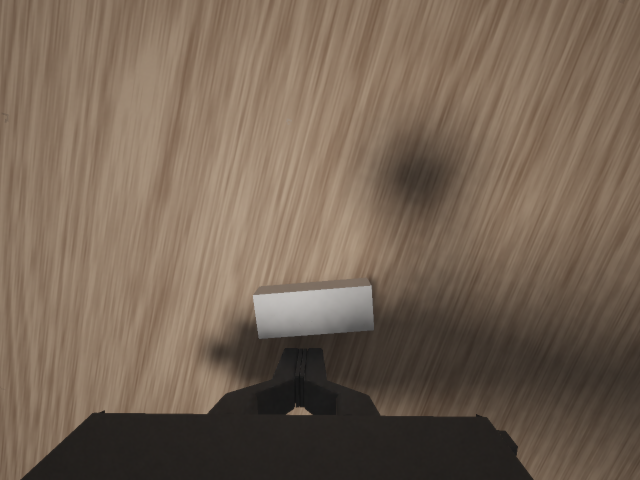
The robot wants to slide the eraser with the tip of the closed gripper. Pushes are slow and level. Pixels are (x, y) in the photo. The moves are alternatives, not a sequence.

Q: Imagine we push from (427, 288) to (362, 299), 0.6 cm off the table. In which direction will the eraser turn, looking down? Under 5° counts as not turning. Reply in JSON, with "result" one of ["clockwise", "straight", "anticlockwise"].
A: {"result": "straight"}

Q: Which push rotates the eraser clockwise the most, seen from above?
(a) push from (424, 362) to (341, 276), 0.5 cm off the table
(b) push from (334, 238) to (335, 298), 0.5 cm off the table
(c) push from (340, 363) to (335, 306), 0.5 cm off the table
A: (b)
